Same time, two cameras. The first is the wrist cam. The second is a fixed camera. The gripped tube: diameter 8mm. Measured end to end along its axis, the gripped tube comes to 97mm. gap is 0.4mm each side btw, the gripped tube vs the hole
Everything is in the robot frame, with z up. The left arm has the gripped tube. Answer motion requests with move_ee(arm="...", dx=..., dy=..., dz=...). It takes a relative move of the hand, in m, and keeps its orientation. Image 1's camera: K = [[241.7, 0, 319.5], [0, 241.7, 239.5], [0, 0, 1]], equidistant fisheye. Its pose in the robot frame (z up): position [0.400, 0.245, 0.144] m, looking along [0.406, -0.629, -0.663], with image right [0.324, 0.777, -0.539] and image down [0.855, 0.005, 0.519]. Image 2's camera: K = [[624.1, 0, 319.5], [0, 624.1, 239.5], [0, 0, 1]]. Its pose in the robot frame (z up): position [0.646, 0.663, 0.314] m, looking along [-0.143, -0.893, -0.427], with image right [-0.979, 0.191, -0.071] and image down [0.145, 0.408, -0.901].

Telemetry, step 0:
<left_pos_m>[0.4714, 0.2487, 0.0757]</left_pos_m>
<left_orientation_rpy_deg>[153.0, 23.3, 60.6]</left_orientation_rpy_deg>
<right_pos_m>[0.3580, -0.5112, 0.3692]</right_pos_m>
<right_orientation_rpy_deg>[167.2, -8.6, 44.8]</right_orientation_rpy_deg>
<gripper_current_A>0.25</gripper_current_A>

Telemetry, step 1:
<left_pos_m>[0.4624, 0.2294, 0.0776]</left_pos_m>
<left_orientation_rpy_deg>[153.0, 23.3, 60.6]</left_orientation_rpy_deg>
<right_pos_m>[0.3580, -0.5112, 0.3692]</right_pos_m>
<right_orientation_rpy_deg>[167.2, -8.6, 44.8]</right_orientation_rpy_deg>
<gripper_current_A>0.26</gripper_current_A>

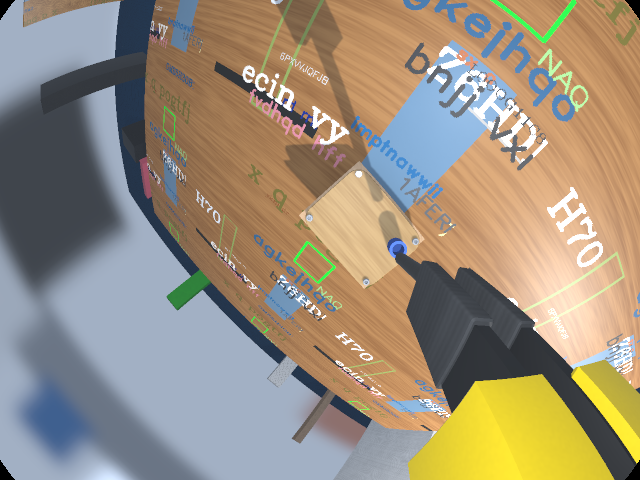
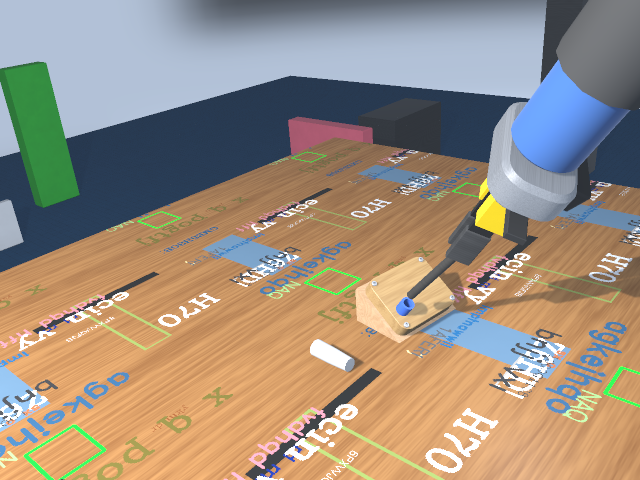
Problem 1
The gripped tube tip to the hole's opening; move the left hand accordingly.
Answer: move_ee(arm="left", dx=0.0007, dy=-0.0056, dz=-0.0113)
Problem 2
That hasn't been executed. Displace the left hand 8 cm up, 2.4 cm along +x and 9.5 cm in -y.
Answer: move_ee(arm="left", dx=0.0240, dy=-0.0950, dz=0.0800)
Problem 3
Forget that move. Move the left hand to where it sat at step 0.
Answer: move_ee(arm="left", dx=0.0090, dy=0.0193, dz=-0.0019)
